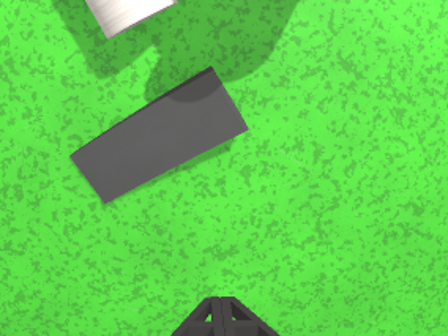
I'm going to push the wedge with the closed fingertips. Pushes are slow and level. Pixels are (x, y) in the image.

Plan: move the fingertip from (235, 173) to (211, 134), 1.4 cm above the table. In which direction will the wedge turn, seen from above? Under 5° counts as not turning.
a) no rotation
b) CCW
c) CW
b
